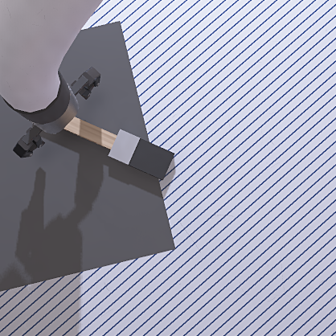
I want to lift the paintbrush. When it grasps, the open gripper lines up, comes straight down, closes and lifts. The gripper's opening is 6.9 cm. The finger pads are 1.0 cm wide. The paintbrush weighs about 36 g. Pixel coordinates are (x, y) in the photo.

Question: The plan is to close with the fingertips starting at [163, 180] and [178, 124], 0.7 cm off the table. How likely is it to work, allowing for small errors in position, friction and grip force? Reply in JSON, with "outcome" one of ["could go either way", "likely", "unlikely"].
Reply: {"outcome": "could go either way"}
